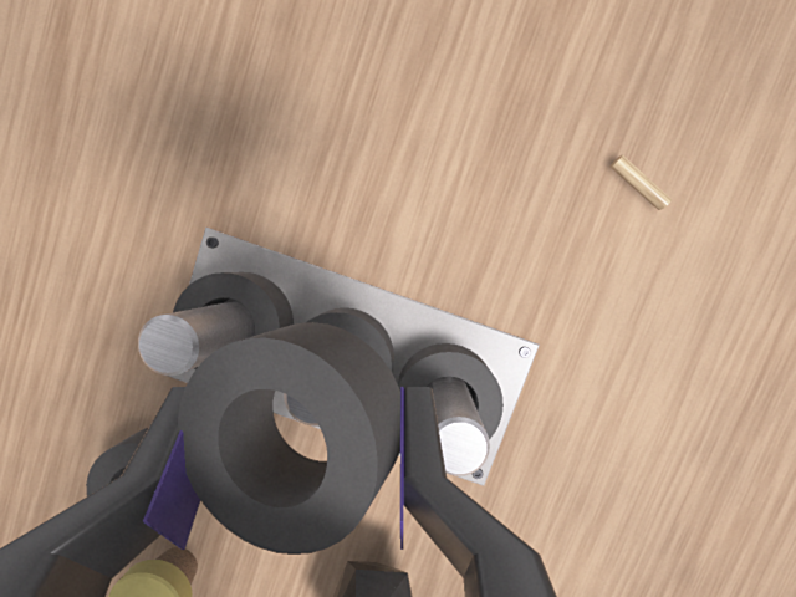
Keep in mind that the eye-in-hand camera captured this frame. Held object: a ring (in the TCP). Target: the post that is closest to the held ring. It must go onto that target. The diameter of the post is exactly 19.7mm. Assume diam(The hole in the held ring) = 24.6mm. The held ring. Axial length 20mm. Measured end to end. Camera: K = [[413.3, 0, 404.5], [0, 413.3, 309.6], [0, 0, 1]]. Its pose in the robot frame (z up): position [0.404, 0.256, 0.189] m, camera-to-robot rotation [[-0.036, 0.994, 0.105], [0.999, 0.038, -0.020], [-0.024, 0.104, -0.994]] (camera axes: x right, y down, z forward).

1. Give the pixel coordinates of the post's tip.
[313, 397]

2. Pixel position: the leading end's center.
[317, 412]

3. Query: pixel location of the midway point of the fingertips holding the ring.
[307, 407]

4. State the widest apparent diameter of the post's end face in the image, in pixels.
54

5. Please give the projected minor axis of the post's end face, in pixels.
51

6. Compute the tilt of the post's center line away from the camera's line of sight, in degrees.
22

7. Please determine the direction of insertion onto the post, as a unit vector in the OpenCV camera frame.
[0.02, -0.10, 0.99]

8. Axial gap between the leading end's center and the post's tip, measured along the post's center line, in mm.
28.3 mm

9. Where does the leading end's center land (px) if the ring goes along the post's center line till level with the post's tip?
[338, 381]

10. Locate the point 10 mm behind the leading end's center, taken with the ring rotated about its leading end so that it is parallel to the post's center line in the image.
[306, 428]

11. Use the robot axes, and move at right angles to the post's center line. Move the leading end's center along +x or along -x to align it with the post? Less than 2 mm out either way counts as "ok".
+x

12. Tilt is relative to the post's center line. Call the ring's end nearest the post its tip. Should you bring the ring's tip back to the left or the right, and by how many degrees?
The left, 14°

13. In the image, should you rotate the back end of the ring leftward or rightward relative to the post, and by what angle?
Rightward, 14°

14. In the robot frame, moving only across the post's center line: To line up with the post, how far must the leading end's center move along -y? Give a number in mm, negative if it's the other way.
7.9

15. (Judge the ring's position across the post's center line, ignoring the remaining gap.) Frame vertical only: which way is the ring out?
Toward the top

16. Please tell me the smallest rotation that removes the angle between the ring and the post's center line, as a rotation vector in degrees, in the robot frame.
[-14, -2, 0]

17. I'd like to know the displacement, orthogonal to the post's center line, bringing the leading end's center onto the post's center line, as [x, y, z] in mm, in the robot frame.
[5.7, -7.9, 0.0]

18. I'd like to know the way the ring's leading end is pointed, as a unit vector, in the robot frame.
[-0.03, 0.24, -0.97]

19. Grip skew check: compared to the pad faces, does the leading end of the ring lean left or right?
right

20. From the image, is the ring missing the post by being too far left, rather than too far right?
No

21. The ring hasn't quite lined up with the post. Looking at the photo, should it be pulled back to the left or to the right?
It should be pulled back to the left.

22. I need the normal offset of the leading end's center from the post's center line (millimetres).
9.7
